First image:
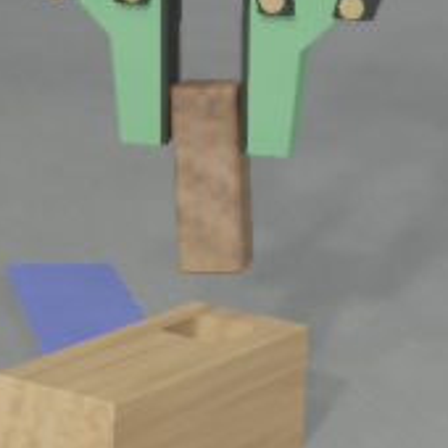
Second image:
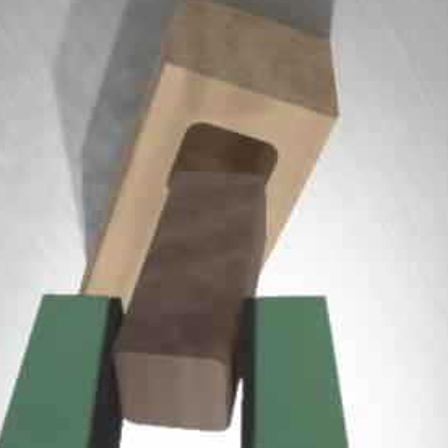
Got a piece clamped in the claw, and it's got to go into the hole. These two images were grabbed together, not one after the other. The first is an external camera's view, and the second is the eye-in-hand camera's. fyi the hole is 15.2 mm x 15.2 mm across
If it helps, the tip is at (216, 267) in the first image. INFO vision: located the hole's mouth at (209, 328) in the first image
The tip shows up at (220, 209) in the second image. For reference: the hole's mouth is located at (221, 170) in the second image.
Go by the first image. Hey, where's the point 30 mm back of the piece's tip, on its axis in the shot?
(210, 118)
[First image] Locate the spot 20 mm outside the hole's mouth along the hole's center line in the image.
(213, 231)
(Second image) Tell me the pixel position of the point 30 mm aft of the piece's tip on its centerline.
(183, 351)
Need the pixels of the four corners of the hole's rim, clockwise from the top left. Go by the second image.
(190, 117), (284, 147), (250, 220), (161, 192)
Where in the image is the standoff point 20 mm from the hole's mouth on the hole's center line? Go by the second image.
(213, 250)
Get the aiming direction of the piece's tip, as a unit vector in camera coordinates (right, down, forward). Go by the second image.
[0.20, -0.47, 0.86]
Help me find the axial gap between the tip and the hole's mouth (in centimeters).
1.24 cm
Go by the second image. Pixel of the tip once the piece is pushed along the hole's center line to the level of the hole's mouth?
(225, 162)
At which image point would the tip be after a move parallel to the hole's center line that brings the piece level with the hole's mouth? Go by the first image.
(214, 327)
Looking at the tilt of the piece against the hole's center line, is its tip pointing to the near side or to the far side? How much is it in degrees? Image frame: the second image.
Far side, 1.2°
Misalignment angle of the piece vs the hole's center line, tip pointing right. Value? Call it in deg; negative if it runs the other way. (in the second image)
5.1
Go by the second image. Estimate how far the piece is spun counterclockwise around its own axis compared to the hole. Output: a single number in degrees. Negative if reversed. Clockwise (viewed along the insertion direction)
21.4
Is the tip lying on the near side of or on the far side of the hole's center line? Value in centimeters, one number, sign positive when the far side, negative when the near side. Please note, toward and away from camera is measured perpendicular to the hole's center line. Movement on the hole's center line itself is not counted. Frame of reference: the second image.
-0.17
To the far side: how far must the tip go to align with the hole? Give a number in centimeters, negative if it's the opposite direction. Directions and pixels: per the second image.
0.17
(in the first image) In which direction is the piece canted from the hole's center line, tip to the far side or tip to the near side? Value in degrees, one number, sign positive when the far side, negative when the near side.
-2.7
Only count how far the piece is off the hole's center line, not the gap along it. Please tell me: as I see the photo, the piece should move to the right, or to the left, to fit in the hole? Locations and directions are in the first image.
To the left
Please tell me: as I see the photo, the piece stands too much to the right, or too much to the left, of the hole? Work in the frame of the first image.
Too much to the right
